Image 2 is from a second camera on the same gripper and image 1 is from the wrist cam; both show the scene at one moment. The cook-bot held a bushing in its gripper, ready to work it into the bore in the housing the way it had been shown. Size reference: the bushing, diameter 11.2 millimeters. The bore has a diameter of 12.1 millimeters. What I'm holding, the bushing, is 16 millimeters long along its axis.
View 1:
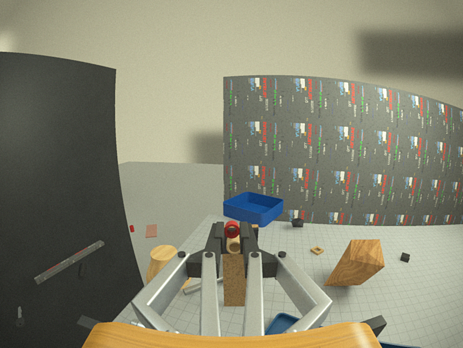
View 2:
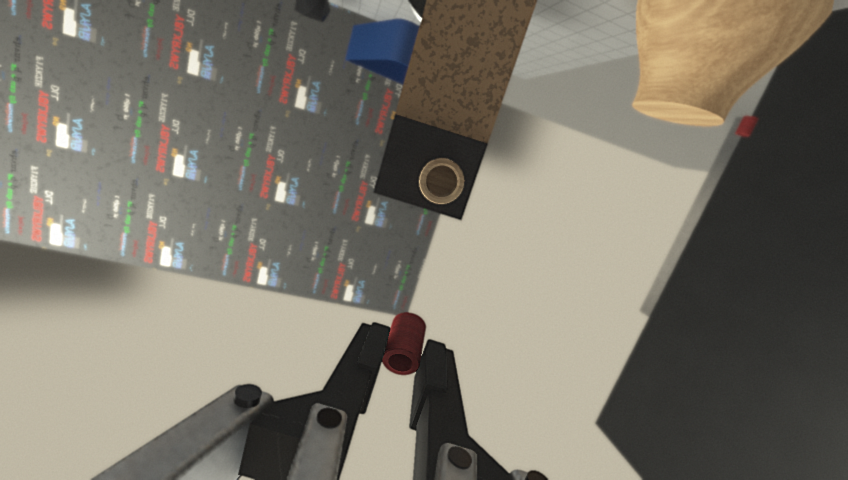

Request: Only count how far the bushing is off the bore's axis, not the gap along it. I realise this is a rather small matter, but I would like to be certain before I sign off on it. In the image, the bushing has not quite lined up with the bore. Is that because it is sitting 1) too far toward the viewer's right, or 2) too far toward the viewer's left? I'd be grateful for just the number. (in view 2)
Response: 2
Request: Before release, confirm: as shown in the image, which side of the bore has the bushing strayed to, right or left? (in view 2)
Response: Left
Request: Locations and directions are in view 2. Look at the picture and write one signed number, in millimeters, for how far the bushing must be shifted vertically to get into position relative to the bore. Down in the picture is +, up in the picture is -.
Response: -43.3 mm
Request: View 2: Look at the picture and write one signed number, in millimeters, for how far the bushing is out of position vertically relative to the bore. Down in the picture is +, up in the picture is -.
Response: +43.3 mm
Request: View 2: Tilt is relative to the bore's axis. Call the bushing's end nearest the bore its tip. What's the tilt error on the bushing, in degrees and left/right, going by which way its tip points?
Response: 5° right
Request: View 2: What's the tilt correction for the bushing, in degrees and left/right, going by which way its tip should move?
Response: 5° left
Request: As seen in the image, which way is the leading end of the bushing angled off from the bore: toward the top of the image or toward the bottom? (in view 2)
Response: top
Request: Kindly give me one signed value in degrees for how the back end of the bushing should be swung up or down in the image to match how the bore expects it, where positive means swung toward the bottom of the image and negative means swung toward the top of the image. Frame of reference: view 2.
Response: -17°
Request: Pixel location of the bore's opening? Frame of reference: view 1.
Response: (234, 248)
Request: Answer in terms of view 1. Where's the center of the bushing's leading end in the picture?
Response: (231, 227)
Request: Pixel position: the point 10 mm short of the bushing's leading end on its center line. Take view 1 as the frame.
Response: (231, 229)
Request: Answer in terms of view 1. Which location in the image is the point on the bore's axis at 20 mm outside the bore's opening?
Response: (235, 259)
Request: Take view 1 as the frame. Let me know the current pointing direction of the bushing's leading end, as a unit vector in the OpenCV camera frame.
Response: [0.00, 0.05, 1.00]
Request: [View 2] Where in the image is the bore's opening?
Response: (441, 181)
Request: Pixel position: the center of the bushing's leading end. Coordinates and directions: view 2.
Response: (409, 325)
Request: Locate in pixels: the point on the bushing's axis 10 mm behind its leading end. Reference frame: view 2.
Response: (403, 348)
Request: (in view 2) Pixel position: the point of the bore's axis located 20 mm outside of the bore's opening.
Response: (442, 186)
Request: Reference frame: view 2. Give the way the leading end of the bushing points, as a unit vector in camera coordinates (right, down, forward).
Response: [0.15, -0.51, 0.85]
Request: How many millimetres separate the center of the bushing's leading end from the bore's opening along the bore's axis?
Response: 35.6 mm
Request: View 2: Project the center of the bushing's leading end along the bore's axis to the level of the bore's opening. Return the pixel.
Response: (415, 287)
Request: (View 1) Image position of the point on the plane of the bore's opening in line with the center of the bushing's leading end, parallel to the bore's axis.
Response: (231, 209)
